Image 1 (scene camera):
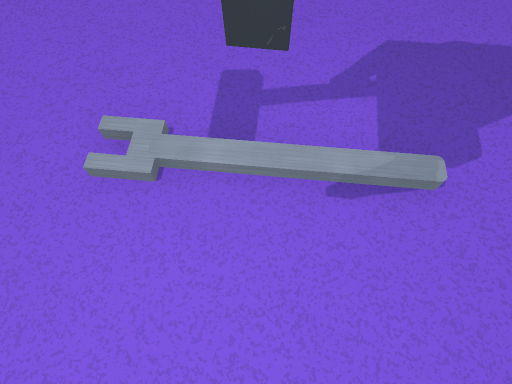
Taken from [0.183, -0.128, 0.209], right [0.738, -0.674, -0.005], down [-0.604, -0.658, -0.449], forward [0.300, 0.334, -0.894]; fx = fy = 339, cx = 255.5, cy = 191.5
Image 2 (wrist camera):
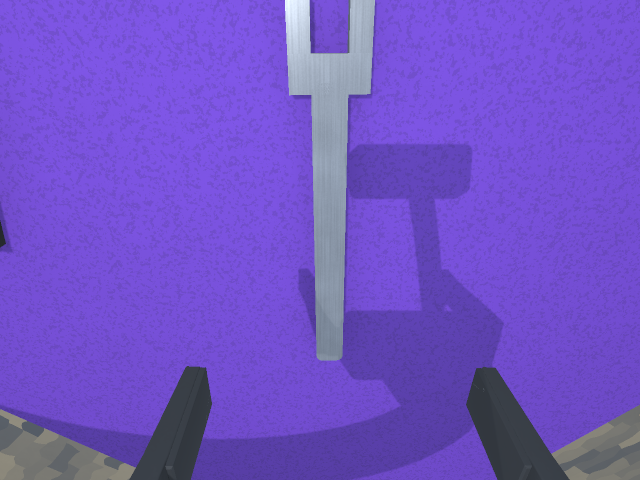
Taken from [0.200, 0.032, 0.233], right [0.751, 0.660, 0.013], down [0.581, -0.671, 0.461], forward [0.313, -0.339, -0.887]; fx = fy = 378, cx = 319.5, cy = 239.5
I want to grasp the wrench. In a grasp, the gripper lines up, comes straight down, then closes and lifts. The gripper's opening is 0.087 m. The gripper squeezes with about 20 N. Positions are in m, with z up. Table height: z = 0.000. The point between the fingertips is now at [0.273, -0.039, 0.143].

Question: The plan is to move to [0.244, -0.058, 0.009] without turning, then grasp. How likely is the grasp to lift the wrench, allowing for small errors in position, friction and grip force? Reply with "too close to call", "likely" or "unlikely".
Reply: unlikely

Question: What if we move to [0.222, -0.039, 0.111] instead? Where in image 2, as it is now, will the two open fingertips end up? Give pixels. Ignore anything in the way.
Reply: [112, 249] and [351, 252]

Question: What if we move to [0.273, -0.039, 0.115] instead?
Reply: [227, 328] and [444, 329]

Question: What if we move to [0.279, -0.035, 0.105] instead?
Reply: [248, 313] and [453, 315]

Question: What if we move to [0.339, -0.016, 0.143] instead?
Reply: [395, 434] and [630, 434]

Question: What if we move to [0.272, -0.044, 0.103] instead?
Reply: [223, 315] and [424, 316]

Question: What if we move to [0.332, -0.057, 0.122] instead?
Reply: [308, 429] and [501, 429]

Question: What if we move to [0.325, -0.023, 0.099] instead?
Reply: [345, 342] and [530, 343]
